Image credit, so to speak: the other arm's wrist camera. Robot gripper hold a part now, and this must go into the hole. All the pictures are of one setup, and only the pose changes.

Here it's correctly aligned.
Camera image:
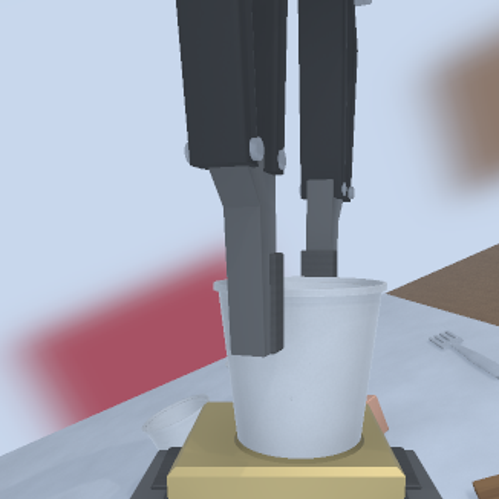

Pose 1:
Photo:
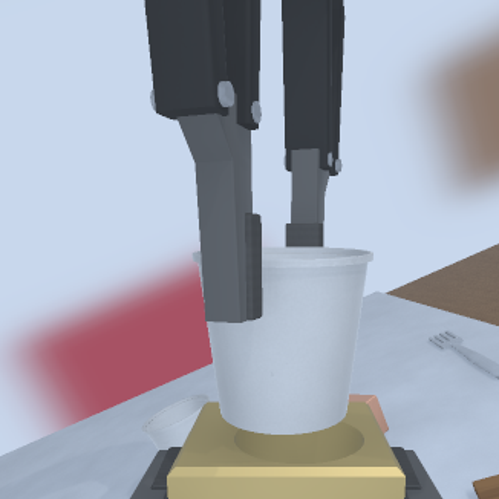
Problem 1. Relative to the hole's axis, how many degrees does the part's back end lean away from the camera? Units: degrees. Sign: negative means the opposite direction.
-3

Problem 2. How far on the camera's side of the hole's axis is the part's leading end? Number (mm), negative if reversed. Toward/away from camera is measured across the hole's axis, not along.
1.4

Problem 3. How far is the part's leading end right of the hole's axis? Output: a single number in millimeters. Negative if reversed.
-5.3

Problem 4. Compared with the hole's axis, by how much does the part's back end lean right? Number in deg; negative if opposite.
0

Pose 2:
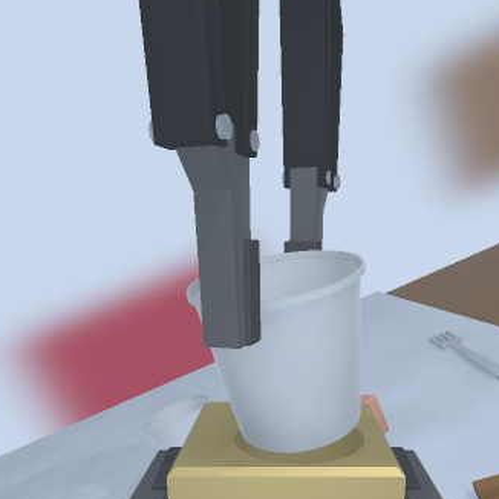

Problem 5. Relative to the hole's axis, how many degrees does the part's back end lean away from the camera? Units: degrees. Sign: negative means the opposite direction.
-11

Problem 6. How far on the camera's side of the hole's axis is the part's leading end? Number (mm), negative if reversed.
-3.8

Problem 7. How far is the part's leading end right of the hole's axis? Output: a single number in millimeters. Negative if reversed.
0.2

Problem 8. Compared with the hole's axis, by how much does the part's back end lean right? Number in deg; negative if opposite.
-9

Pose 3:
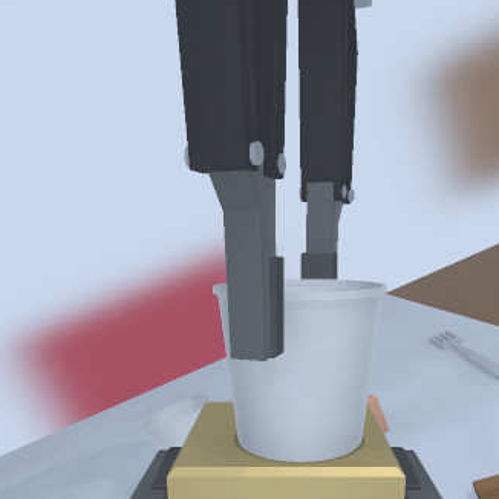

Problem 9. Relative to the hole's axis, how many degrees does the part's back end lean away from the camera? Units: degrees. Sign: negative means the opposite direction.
0

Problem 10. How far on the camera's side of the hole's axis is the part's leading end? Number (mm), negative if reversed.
0.5

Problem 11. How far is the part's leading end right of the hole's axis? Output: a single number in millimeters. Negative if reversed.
0.3

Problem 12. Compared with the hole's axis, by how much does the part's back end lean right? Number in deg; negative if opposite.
0

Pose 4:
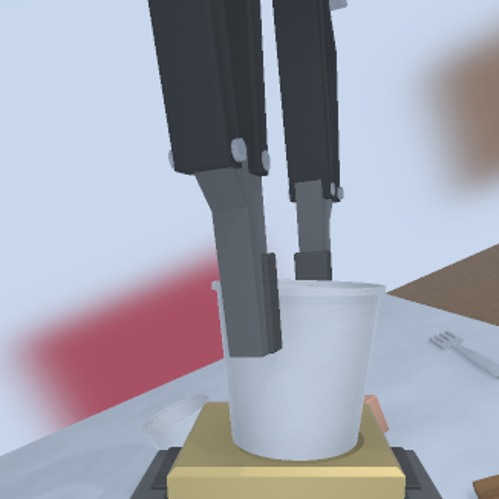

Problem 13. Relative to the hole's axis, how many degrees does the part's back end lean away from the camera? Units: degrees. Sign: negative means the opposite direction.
2

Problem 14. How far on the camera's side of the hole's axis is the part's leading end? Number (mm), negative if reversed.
1.8

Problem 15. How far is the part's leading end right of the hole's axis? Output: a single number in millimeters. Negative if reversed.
-1.5

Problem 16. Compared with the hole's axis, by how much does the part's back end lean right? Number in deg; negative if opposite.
1

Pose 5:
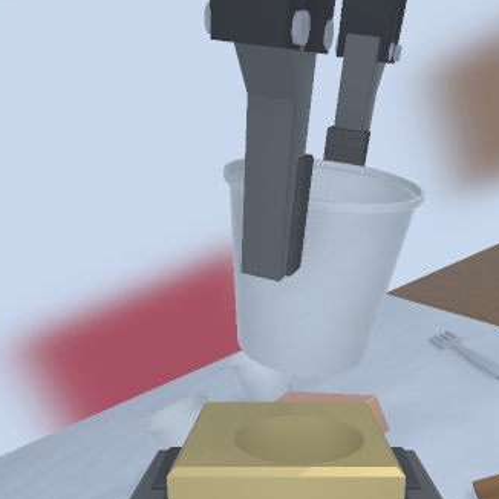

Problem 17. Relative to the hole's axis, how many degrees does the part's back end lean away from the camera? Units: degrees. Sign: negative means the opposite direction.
-18

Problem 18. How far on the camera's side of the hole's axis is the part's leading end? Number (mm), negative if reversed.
0.2

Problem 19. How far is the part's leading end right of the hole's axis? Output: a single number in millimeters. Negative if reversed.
0.8

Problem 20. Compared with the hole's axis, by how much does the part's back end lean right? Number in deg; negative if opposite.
6

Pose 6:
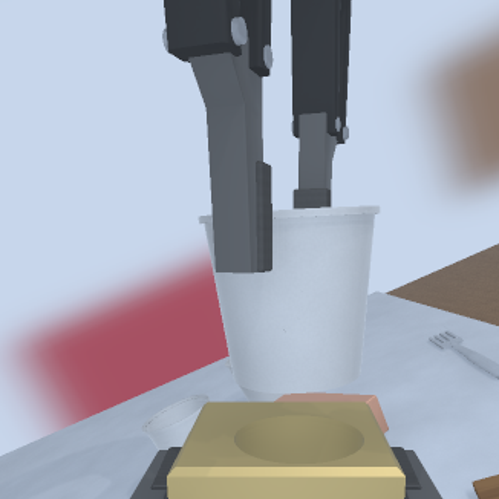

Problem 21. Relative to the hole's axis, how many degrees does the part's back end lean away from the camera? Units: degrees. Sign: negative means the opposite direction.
-2

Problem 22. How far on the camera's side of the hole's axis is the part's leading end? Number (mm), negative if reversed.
-0.3

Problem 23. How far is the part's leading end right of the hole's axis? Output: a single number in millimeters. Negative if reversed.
-0.8

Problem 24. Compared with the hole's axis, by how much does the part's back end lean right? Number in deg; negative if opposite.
-3
